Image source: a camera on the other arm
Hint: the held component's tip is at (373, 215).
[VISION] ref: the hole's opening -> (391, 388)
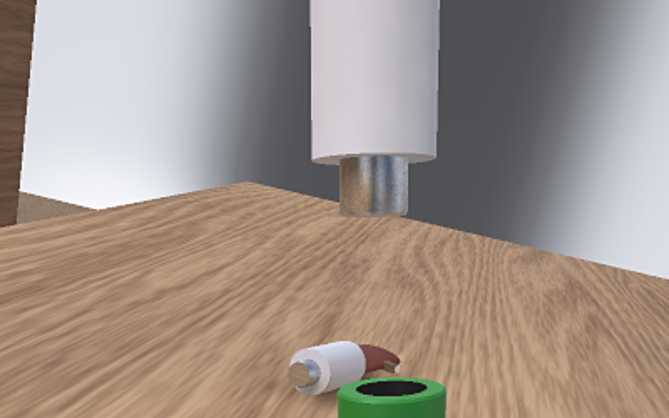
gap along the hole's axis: 24 mm
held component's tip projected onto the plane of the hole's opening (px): (376, 386)
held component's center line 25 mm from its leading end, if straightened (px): (369, 18)
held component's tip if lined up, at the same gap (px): (388, 215)
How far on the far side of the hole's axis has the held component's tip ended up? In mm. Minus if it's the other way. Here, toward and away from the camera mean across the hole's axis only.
2
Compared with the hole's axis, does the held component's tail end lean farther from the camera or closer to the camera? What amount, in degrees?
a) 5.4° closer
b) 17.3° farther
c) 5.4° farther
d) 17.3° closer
c
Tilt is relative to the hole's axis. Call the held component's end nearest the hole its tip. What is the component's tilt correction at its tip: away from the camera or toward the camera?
The tip needs 5.4° away from the camera.
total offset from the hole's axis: 3 mm
